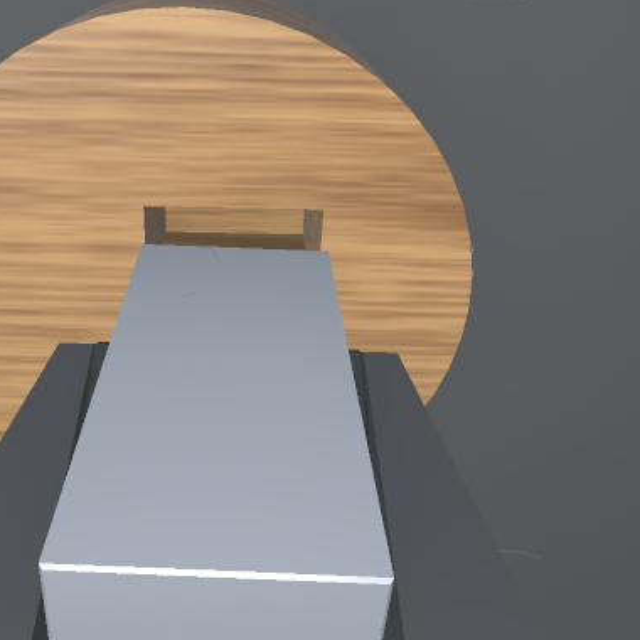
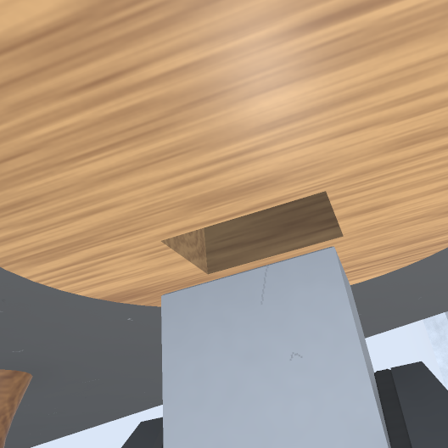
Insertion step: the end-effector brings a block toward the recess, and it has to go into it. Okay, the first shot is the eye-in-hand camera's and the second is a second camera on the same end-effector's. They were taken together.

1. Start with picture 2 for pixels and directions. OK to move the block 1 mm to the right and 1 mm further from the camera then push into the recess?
Not yet. Swing the block's tail end 2° further from the camera, pivoting on its tip. Then make that move, and guide it straight in.
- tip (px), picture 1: (233, 295)
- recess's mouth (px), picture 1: (232, 258)
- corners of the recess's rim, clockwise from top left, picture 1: (143, 205), (323, 209), (316, 308), (147, 304)
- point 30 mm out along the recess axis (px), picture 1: (228, 370)
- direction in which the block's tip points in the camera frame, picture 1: [0.02, -0.44, 0.90]
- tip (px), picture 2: (262, 288)
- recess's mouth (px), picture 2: (258, 238)
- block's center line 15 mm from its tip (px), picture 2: (277, 388)
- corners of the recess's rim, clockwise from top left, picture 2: (160, 240), (325, 190), (343, 236), (207, 274)
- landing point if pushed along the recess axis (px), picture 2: (254, 235)
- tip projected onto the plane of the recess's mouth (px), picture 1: (234, 266)
